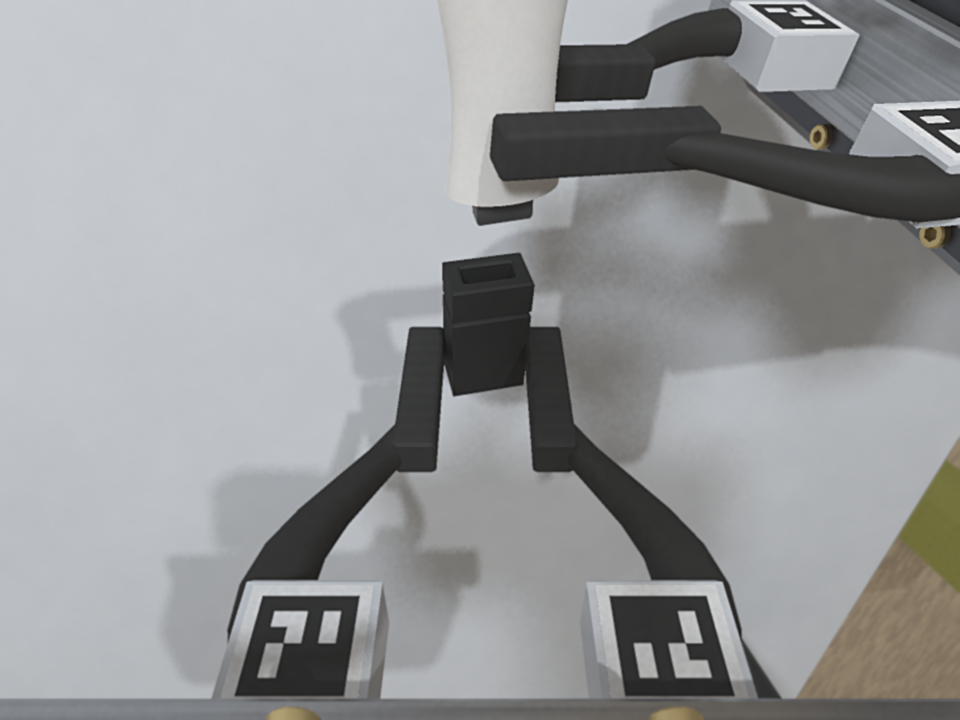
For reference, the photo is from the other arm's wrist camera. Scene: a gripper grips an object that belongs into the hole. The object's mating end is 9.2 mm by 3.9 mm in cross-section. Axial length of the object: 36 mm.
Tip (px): (502, 215)
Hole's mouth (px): (487, 271)
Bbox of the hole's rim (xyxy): [458, 260, 517, 283]
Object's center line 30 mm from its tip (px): (503, 20)
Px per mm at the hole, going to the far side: 3.7
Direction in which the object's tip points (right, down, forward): [0.01, 0.67, 0.74]
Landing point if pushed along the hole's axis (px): (498, 273)
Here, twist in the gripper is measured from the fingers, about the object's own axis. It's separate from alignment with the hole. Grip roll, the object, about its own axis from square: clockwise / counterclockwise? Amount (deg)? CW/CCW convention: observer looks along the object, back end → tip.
Clockwise, 1°
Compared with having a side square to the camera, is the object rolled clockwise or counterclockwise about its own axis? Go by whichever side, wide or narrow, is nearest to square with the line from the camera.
Counterclockwise
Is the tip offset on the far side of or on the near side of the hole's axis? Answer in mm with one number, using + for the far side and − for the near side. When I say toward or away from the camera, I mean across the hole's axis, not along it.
-0.4
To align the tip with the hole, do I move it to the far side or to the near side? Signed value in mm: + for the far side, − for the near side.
0.4
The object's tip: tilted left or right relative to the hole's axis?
Right
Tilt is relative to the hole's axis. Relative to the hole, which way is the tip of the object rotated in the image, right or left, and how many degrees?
Right, 3 degrees
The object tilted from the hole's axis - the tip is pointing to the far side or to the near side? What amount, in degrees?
Far side, 1°
